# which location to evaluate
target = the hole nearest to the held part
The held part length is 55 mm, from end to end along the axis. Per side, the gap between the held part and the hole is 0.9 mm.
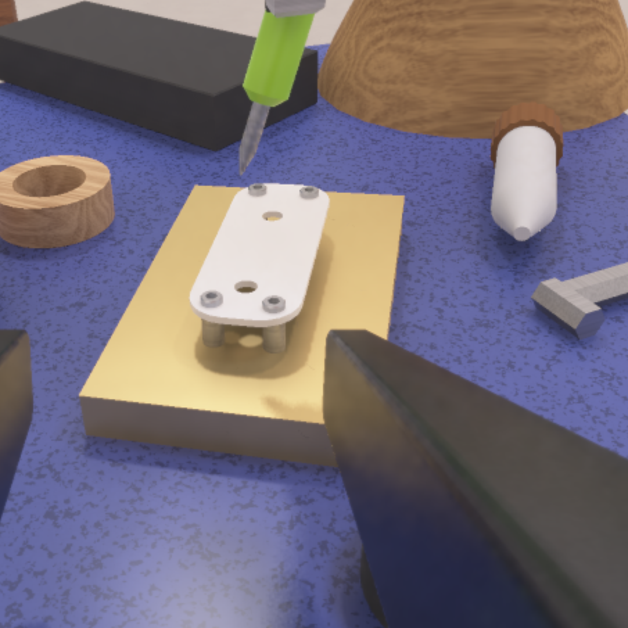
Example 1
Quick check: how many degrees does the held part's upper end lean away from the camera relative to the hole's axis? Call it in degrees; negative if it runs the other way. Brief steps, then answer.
If it were straight, the held part would be seen about 65° from end-on
It's seen about 77° from end-on
Its upper end leans 77 - 65 = 12° away from the camera, so its tip points towards the camera
Answer: 12
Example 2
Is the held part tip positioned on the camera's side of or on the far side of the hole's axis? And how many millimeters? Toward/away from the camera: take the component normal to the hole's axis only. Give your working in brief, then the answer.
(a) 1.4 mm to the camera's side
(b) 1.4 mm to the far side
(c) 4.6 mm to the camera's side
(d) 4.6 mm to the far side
Tip at [240, 175], hole at [246, 286]
Gap along the axis ≈ 27.2 mm
Pushed straight in, it lands at [244, 290]
Its miss has a component of 3.5 px towards the camera
Scale that way ≈ 2.44 px/mm
Offset = 3.5 / 2.44 = 1.4 mm
Answer: a
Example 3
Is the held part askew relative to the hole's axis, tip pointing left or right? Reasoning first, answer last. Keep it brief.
Tip at [240, 175]
20 mm back along its center line: [270, 75]
If it were straight, that would be at [236, 76]
The difference has a component of 34.1 px right
At about 5.32 px/mm, that's 34.1 / 5.32 = 6.4 mm
Its upper end leans asin(6.4 / 20) = 19° that way, so its tip points left
Answer: Left
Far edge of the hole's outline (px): [245, 280]
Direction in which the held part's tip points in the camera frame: [-0.26, 0.87, 0.41]
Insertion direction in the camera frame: [0.07, 0.82, 0.57]
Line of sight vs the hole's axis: 58°
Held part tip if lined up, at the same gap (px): [242, 172]
